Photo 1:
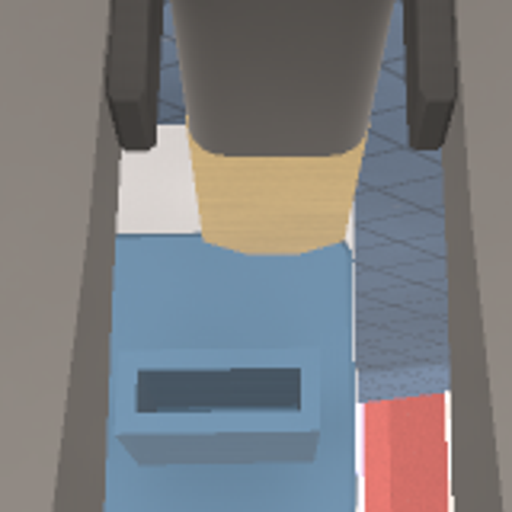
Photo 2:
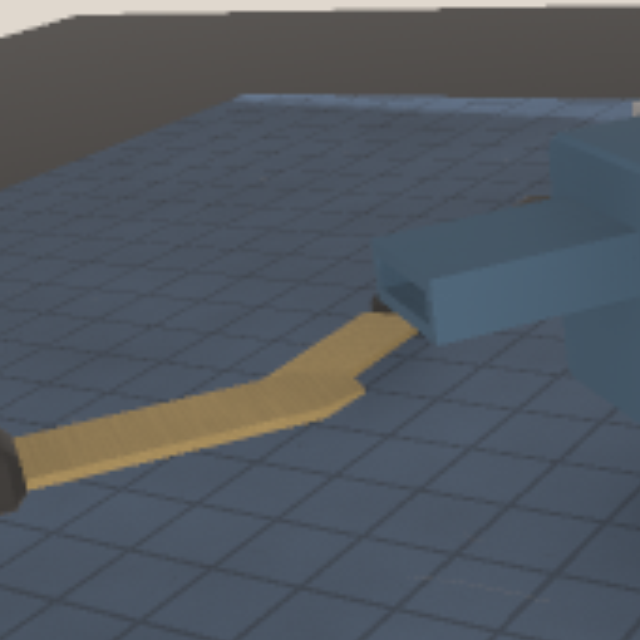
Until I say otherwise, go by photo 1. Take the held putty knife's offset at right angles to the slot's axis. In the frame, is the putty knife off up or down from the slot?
up

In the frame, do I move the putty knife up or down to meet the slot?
down

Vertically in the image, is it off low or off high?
High

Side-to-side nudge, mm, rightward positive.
-6.2 mm

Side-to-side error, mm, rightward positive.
6.2 mm
